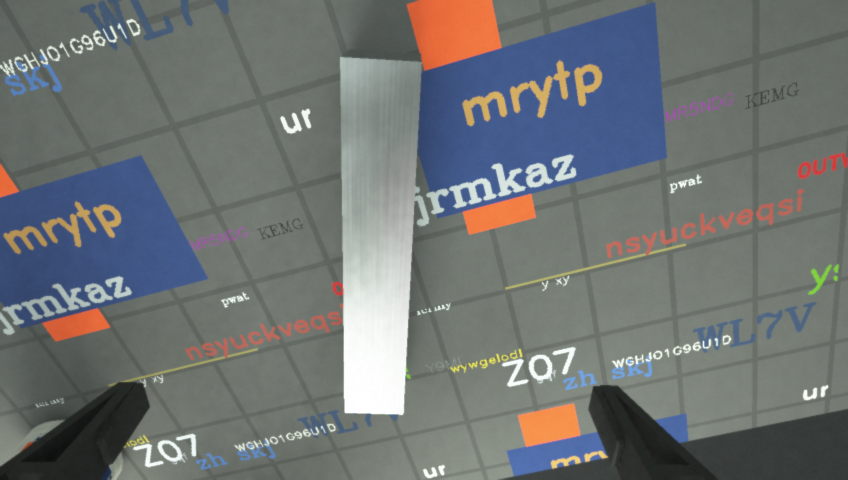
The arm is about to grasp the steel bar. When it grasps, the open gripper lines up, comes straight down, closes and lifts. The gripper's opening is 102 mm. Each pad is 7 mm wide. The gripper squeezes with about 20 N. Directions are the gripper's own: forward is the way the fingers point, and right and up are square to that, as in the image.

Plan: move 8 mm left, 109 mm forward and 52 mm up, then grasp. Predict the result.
It swings in the fingers, since they grip too far from its center of mass.

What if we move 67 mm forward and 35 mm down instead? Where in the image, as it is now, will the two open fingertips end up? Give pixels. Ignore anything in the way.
(253, 337) and (521, 340)

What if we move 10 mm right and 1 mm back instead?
(188, 396) and (632, 399)

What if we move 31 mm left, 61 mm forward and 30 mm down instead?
(159, 337) and (441, 339)

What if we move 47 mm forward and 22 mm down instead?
(230, 342) and (536, 345)

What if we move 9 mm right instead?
(186, 394) and (627, 397)

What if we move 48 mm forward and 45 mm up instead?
(195, 147) and (563, 152)
